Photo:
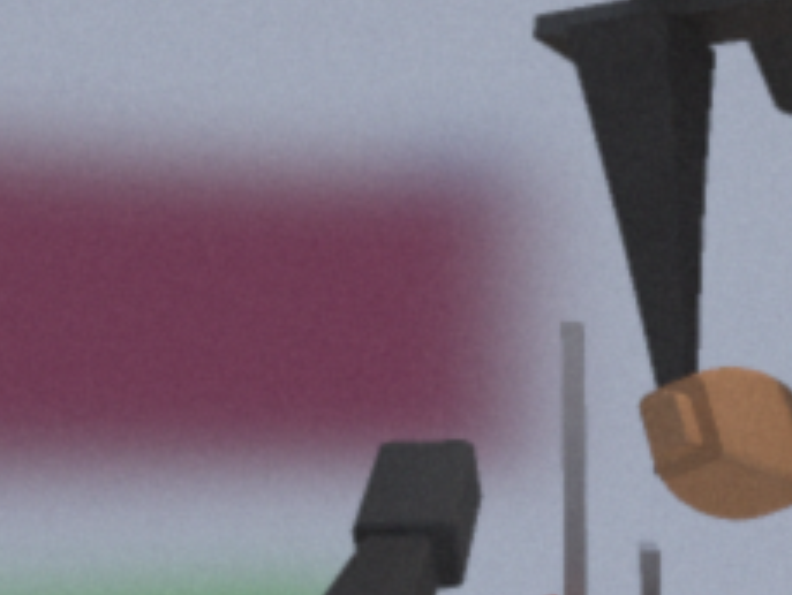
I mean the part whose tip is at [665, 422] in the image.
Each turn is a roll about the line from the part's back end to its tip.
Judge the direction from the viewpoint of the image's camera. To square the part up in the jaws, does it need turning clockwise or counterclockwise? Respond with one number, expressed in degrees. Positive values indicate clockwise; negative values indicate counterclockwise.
+18

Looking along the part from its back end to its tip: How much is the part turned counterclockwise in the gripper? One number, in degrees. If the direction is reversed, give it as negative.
-18

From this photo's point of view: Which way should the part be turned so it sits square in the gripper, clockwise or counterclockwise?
clockwise

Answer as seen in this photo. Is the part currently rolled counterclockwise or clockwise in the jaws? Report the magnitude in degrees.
18 degrees counterclockwise
